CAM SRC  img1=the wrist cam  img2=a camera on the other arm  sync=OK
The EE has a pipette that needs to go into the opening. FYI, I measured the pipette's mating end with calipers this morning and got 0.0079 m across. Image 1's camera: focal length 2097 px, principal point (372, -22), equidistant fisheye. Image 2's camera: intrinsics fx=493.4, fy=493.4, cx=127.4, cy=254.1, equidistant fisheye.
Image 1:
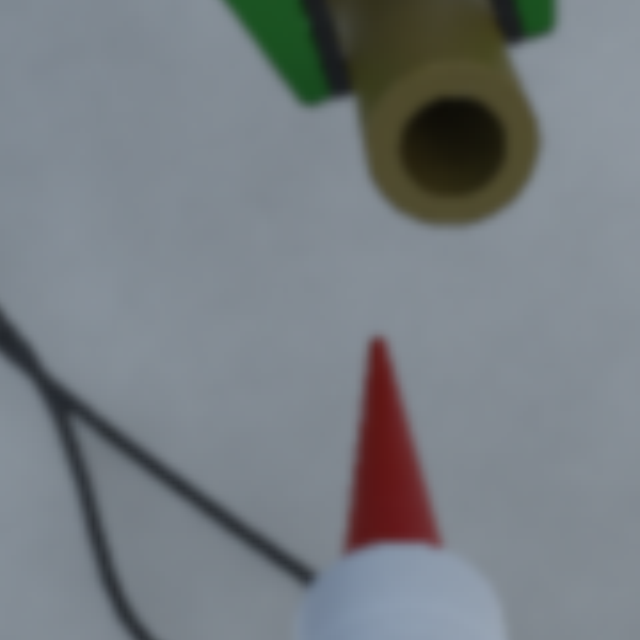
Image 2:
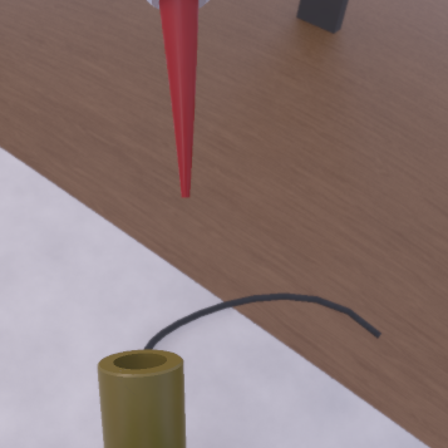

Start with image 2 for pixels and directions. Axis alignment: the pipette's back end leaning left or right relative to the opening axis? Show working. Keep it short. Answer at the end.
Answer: Tip at (185, 197)
30 mm back along its center line: (180, 43)
If it were straight, that would be at (174, 43)
The difference has a component of 6.4 px right
At about 5.2 px/mm, that's 6.4 / 5.2 = 1.2 mm
Its back end leans asin(1.2 / 30) = 2° that way, so its tip points left
Final answer: right

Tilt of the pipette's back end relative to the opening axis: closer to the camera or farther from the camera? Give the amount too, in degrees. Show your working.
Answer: Tip at (185, 197)
30 mm back along its center line: (180, 43)
If it were straight, that would be at (174, 43)
The difference has a component of 0.3 px farther from the camera
At about 1.7 px/mm, that's 0.3 / 1.7 = 0.2 mm
Its back end leans asin(0.2 / 30) = 0° that way
Final answer: 0°

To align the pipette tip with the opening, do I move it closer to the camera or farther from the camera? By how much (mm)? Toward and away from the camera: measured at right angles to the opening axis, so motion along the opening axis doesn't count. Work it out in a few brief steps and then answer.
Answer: Image 2: tip at (185, 197), opening at (140, 360)
Image 1: tip at (377, 344), opening at (453, 147)
Let g be the gap along the axis, d the offset away from image 2's camera, and s the offset to the right in image 2
s ≈ 10.1 mm
In image 2 it looks 29.3 mm out along the axis: 0.96 g + 0.3 d - 0.02 s = 29.3
In image 1 it looks 13.2 mm out along the axis: 0.36 g + 0.93 d - 0.06 s = 13.2
Solving: g = 29.7 mm, d = 3.4 mm
Final answer: closer, 3.4 mm
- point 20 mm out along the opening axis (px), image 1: (478, 229)
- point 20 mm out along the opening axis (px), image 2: (133, 254)
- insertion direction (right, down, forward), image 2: [0.06, 0.99, 0.08]
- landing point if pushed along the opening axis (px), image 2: (192, 353)
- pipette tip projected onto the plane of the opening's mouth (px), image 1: (354, 206)
